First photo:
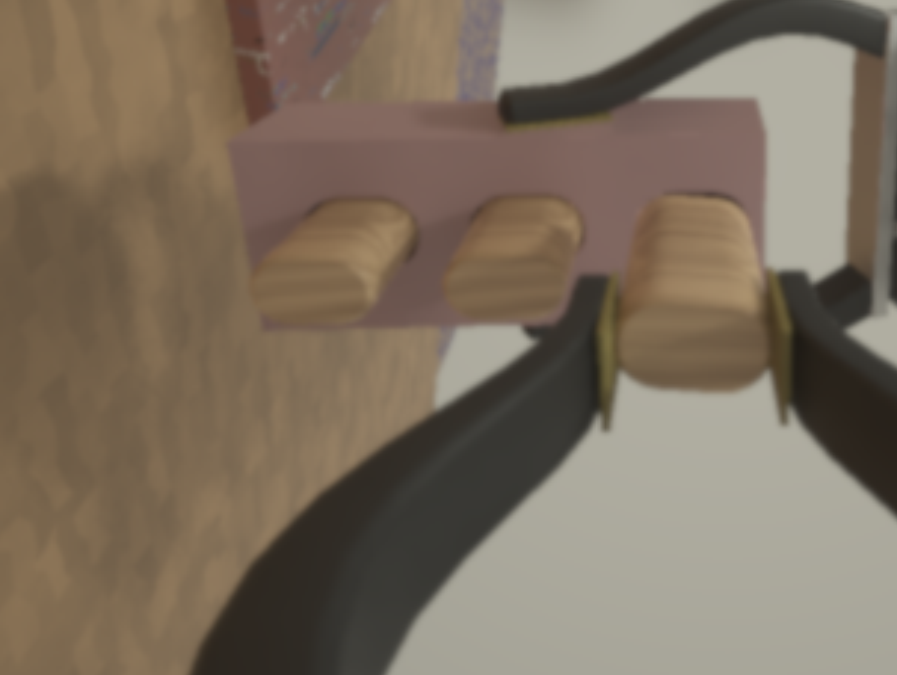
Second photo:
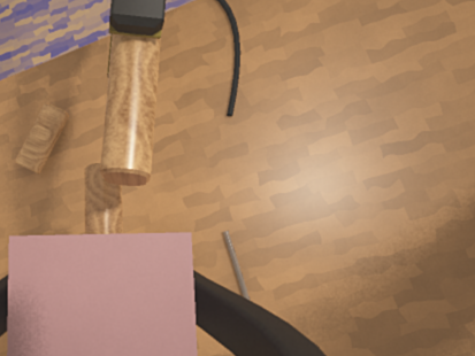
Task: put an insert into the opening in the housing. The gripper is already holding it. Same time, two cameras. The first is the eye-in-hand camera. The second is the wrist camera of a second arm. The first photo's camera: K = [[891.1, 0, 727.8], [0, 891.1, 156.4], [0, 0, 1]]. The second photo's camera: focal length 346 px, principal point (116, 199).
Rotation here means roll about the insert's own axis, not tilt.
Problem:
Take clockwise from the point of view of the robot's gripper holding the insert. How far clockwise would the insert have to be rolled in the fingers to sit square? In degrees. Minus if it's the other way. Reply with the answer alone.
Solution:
-6
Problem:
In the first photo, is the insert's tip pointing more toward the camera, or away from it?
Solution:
Away
